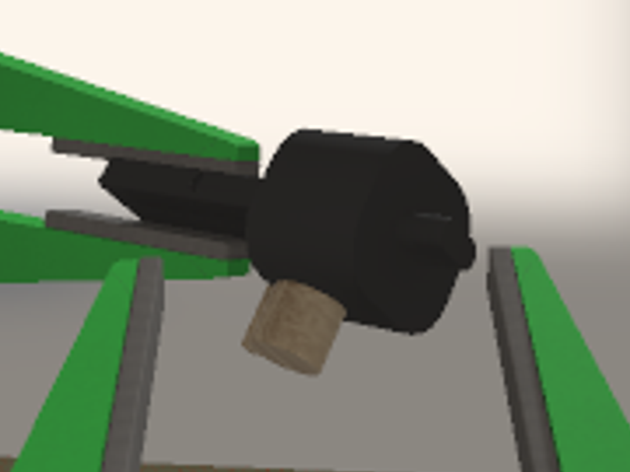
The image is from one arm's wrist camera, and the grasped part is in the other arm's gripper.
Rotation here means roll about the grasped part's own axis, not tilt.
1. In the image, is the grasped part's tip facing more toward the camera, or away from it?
Toward
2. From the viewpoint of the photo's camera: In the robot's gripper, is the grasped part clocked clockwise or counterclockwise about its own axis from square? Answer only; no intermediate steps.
Clockwise
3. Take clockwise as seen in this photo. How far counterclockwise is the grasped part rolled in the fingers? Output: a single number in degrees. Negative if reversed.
-31
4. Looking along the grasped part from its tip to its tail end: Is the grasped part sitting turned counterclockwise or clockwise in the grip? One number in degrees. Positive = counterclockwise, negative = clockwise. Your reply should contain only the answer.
-31
